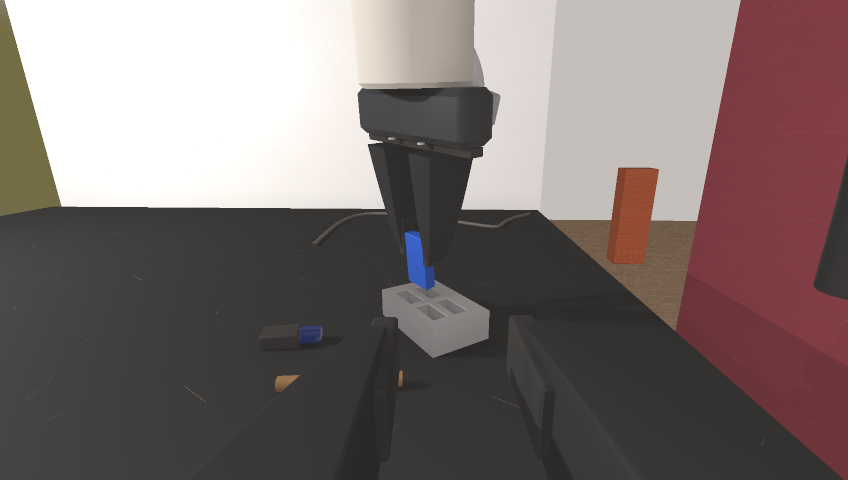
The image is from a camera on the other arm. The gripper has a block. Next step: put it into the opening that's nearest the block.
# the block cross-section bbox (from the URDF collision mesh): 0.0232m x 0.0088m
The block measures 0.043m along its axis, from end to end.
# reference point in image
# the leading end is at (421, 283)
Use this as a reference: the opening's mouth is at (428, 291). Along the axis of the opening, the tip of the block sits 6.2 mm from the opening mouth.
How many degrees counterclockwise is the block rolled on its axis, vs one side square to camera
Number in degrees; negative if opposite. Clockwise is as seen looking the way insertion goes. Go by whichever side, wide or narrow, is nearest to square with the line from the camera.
36
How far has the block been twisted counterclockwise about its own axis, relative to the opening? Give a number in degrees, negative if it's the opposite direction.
7
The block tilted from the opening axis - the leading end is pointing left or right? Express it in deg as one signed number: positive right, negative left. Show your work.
Leading end at (421, 283)
30 mm back along its center line: (419, 250)
If it were straight, that would be at (421, 248)
The difference has a component of 2.4 px left
At about 1.27 px/mm, that's 2.4 / 1.27 = 1.9 mm
Its top leans asin(1.9 / 30) = 4° that way, so its leading end points right
Final answer: 4
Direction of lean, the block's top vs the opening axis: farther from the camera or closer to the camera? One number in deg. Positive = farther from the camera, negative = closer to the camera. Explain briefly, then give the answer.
If it were straight, the block would be seen about 68° from end-on
It's seen about 61° from end-on
Its top leans 68 - 61 = 7° closer to the camera, so its leading end points farther from the camera
Final answer: -7
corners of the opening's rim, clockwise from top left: (414, 287), (425, 285), (442, 295), (430, 298)
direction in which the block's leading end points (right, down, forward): [0.06, 0.91, 0.41]
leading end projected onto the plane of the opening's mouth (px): (421, 290)
